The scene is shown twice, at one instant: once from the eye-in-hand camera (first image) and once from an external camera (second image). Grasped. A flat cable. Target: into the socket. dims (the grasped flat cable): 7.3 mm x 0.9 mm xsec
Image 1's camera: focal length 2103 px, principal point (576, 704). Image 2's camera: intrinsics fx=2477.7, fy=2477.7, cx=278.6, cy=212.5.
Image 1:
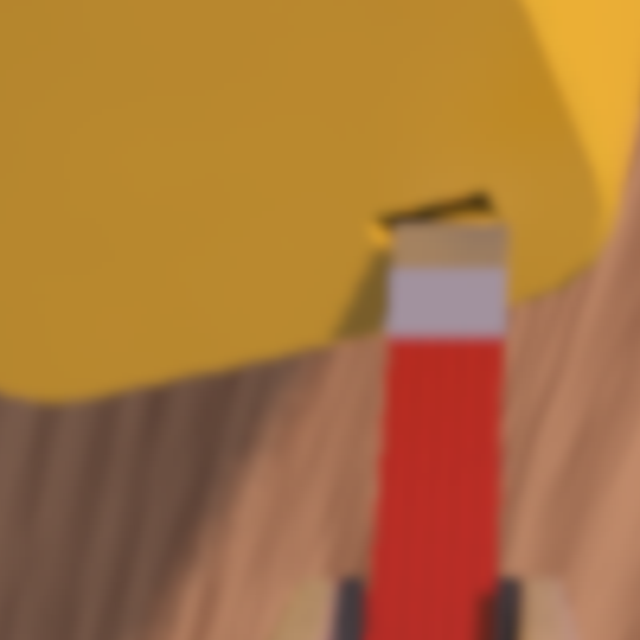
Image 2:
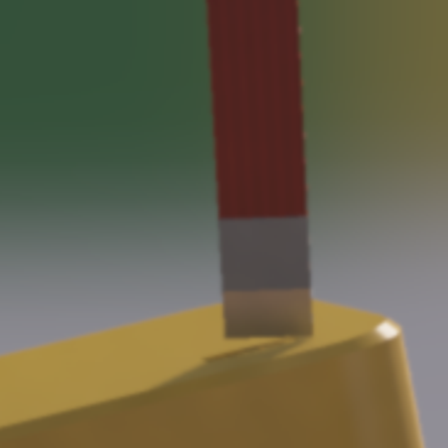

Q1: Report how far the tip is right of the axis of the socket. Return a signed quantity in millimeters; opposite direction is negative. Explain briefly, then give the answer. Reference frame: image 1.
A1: Tip at (452, 229), socket at (433, 219)
Gap along the axis ≈ 0.7 mm
Pushed straight in, it lands at (454, 223)
Its miss has a component of 20.9 px right
Scale that way ≈ 15.5 px/mm
Offset = 20.9 / 15.5 = 1.3 mm
Answer: 1.3

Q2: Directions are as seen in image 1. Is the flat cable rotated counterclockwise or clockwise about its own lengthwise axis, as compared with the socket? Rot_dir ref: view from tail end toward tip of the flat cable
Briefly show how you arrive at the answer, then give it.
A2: Across its tip, its midline runs from (396, 229) to (508, 229)
Matched to the socket, that would run from (401, 245) to (503, 214)
So it's rolled about 21° clockwise
Answer: Clockwise

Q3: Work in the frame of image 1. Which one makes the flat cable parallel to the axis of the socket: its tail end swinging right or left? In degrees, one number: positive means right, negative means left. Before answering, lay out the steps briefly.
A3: Tip at (452, 229)
30 mm back along its center line: (434, 593)
If it were straight, that would be at (349, 549)
The difference has a component of 94.7 px right
At about 17.93 px/mm, that's 94.7 / 17.93 = 5.3 mm
Its tail end leans asin(5.3 / 30) = 10° that way, so its tip points left
Answer: -10

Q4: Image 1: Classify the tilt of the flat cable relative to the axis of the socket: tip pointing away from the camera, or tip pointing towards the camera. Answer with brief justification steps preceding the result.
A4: If it were straight, the flat cable would be seen about 38° from end-on
It's seen about 42° from end-on
Its tail end leans 42 - 38 = 4° away from the camera, so its tip points towards the camera
Answer: Towards
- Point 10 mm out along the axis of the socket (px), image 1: (401, 314)
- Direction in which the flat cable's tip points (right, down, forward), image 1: [0.00, -0.82, 0.58]
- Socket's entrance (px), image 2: (254, 347)
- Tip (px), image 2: (269, 336)
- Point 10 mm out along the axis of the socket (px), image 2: (230, 229)
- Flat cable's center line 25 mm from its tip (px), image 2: (253, 33)
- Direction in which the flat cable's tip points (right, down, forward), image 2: [0.05, 0.97, 0.22]
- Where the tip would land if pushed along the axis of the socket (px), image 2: (270, 345)
